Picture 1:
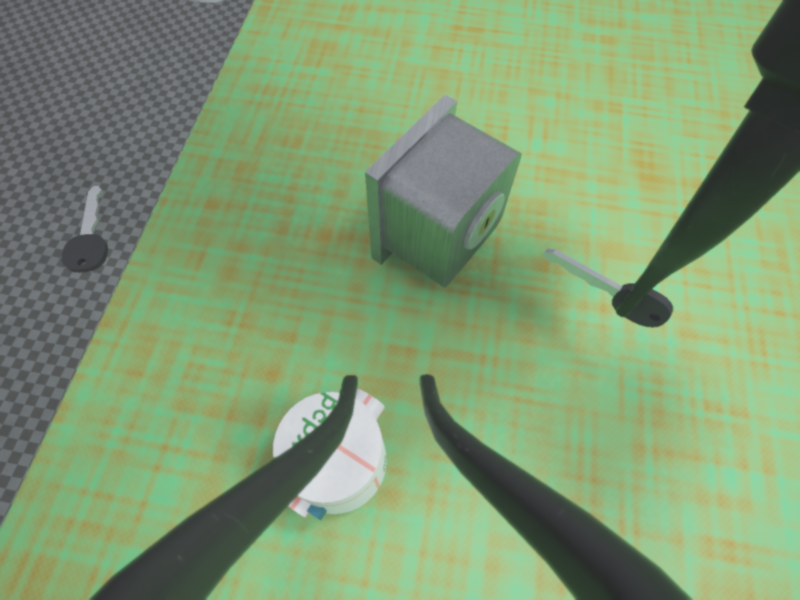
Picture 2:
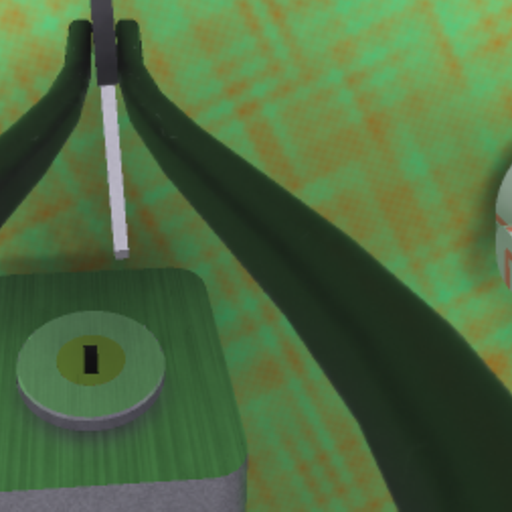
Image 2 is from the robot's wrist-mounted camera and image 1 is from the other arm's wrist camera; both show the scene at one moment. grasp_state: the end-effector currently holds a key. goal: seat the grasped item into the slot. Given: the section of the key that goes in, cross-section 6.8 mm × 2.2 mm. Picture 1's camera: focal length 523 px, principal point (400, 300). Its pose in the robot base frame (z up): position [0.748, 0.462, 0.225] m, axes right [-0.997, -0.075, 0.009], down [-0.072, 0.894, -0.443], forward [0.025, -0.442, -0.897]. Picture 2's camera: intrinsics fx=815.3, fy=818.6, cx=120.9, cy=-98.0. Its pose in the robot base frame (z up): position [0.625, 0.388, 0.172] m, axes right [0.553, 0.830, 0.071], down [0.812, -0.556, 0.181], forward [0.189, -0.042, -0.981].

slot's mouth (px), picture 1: (486, 222)
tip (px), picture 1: (544, 251)
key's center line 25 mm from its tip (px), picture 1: (602, 284)
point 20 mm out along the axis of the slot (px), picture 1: (526, 247)
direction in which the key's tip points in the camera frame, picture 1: [-0.83, -0.52, 0.21]
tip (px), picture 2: (121, 255)
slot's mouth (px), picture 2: (90, 359)
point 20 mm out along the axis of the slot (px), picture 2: (90, 261)
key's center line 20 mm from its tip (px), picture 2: (111, 141)
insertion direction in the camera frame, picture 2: [0.00, 0.98, 0.18]
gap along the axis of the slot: 28 mm
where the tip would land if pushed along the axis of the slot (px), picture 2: (121, 404)
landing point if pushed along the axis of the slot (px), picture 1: (484, 214)

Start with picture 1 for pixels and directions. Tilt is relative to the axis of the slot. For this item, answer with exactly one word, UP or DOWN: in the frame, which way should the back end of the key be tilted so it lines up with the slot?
DOWN

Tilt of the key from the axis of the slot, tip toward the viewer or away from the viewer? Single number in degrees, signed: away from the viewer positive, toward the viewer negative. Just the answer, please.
-4

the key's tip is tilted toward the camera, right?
yes

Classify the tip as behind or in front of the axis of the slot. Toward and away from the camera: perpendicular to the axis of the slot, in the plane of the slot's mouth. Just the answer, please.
in front

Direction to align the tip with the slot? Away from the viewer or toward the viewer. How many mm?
12 mm away

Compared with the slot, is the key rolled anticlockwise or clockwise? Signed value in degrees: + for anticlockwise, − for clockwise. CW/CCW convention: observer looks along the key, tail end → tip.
0

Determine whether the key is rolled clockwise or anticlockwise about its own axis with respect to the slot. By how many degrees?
0°

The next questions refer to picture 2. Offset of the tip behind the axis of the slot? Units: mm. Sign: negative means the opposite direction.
-11

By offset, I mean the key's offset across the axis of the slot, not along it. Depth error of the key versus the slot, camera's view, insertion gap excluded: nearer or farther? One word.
nearer

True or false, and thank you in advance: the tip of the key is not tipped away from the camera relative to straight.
True
